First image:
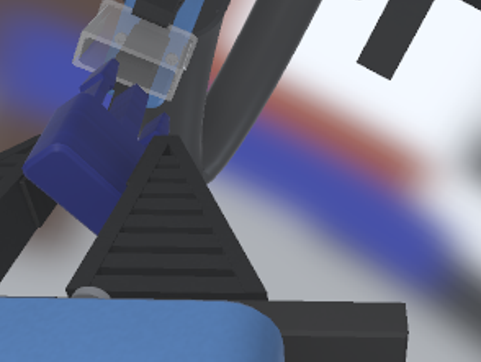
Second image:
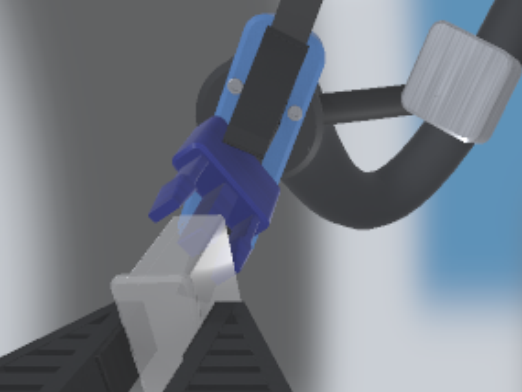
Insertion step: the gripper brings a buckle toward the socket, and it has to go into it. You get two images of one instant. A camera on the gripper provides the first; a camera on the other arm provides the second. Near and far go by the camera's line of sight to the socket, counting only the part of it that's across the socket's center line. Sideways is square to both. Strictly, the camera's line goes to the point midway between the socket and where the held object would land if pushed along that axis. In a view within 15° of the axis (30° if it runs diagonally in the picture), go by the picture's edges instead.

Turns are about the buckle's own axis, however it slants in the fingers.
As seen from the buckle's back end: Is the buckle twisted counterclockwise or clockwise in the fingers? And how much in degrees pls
Counterclockwise, 32°
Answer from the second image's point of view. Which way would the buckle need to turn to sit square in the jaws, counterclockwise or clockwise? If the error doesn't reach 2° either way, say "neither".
Counterclockwise
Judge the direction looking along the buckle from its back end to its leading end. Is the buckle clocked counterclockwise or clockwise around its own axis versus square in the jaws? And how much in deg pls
Counterclockwise, 32°
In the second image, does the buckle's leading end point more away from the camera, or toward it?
Toward
